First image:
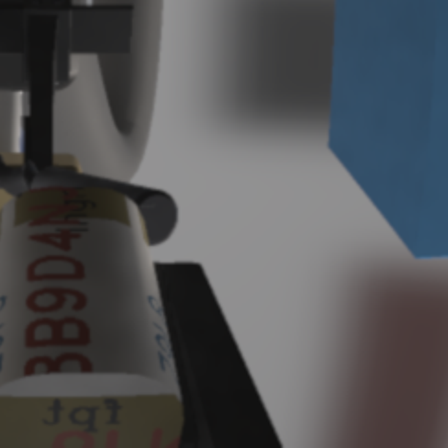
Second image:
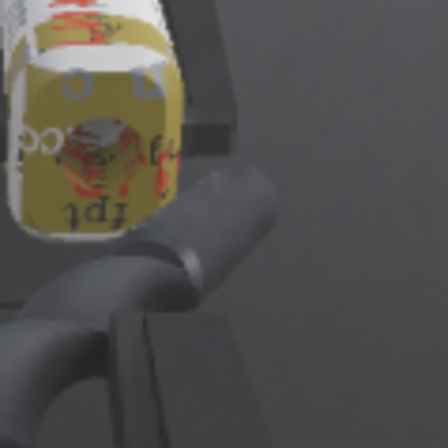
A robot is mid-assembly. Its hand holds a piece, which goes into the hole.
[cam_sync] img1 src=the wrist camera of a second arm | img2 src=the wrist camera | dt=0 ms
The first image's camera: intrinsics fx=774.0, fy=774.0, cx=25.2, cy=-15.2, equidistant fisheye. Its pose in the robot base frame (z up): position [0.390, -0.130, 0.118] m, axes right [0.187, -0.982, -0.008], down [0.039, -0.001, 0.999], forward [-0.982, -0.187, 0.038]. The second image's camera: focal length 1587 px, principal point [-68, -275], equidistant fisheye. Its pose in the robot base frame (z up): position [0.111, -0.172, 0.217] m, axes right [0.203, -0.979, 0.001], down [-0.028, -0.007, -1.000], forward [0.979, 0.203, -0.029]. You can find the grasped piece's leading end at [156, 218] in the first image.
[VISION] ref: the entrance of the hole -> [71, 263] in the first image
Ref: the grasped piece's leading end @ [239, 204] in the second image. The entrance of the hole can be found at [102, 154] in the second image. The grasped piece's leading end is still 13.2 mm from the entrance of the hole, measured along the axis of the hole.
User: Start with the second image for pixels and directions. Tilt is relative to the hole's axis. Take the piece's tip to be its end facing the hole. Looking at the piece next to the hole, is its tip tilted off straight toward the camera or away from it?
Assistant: Its tip is tilted off away from the camera.

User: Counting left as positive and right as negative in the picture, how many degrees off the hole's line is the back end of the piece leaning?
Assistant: 14°

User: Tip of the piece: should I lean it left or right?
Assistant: Left.

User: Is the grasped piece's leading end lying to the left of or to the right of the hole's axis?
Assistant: right

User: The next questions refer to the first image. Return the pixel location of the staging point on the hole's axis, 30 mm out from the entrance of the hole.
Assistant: [64, 162]

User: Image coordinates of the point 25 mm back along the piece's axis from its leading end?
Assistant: [90, 199]

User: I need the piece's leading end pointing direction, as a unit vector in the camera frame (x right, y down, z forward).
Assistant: [0.34, -0.13, -0.93]

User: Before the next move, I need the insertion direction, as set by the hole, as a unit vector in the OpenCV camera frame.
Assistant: [-0.01, 0.27, -0.96]

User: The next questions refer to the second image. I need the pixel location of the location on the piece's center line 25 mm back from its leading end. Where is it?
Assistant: [194, 242]

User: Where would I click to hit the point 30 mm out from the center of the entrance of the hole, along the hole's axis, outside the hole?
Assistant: [128, 303]

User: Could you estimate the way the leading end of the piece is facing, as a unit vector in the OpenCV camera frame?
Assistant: [0.35, 0.14, 0.92]

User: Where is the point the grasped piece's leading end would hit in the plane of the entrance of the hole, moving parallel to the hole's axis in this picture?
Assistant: [220, 144]

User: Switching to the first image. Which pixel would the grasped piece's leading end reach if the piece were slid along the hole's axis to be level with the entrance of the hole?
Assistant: [168, 267]

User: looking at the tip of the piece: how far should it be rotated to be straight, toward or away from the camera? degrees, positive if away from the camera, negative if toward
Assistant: +20°
